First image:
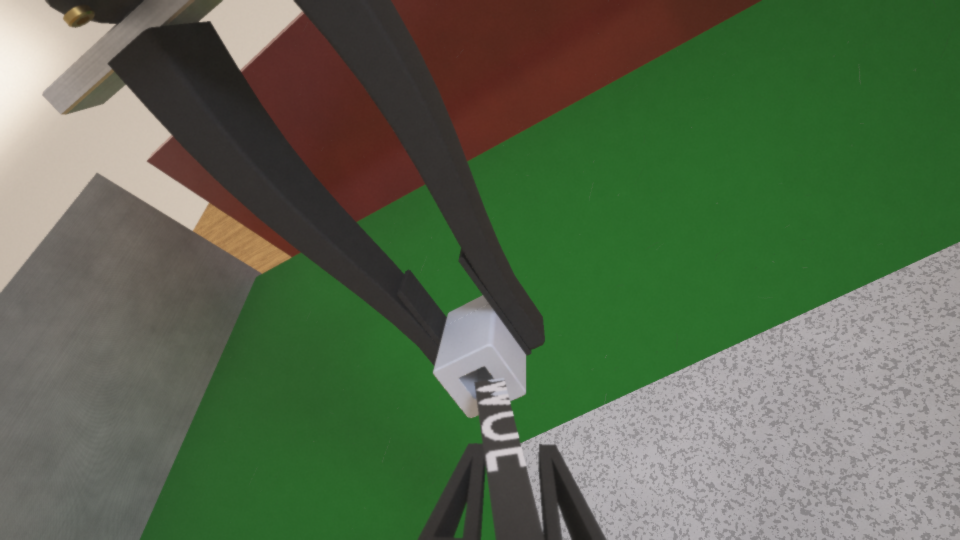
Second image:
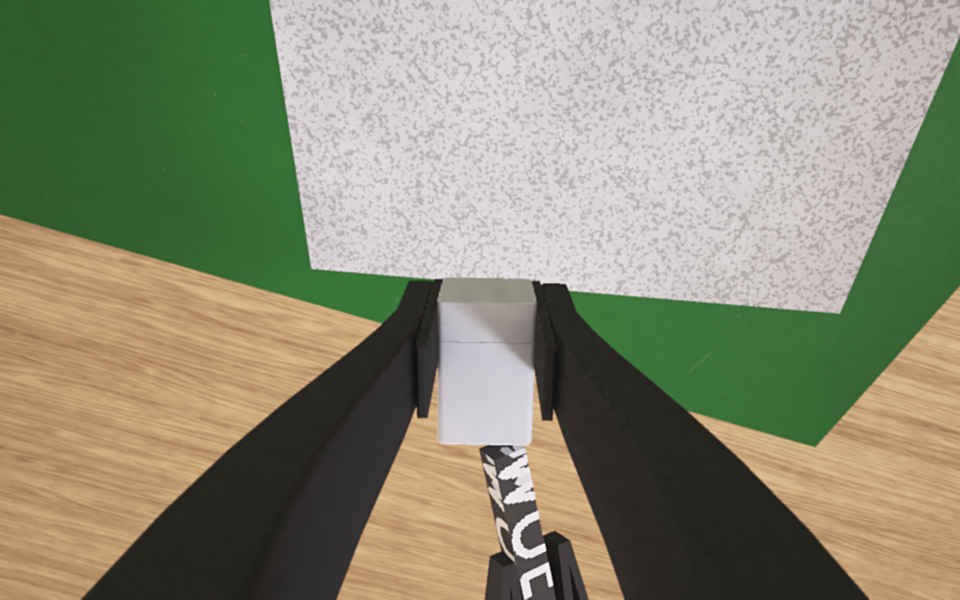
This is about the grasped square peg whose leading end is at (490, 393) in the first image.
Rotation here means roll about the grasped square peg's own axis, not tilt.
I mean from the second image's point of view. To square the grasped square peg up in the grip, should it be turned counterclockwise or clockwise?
counterclockwise
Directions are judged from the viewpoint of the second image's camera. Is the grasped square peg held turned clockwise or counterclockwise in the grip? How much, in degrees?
6° clockwise
